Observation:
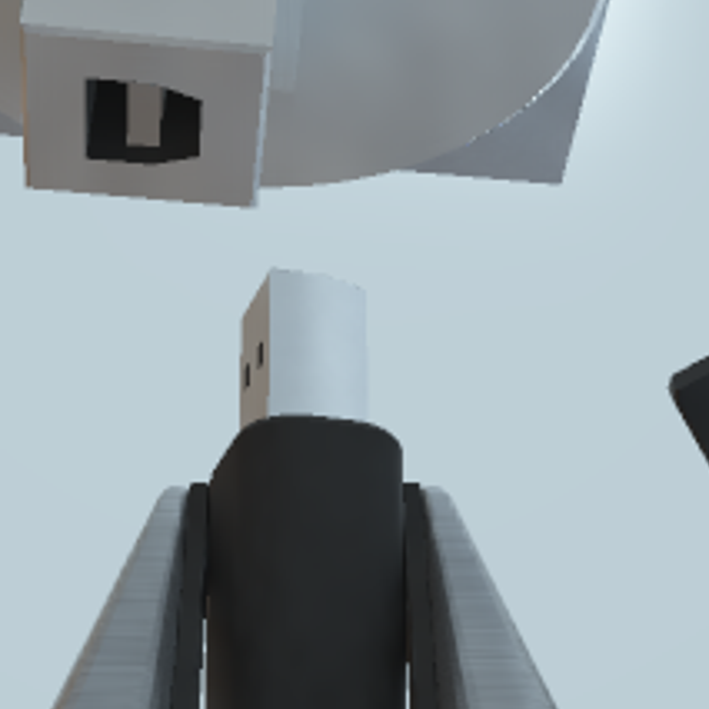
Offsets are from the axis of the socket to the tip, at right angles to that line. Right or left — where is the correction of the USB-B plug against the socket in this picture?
Left

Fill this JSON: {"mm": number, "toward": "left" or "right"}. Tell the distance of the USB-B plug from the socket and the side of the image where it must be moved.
{"mm": 12.2, "toward": "left"}

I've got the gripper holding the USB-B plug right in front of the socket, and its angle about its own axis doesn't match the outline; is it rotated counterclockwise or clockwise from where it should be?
It's rotated 12° clockwise from where it should be.

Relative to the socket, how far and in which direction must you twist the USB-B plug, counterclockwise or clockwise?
Twist it 12° counterclockwise.

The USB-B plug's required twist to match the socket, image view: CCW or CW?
CCW

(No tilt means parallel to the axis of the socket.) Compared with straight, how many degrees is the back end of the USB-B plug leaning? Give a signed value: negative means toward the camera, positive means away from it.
+8°

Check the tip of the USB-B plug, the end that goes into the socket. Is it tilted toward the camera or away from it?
Toward the camera

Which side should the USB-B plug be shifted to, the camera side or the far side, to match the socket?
The camera side, 15.0 mm.

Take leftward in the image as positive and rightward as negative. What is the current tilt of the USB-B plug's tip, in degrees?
4°

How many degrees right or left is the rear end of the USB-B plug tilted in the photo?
4° right.

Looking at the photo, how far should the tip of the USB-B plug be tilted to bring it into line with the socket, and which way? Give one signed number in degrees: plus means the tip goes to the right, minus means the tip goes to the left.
4°
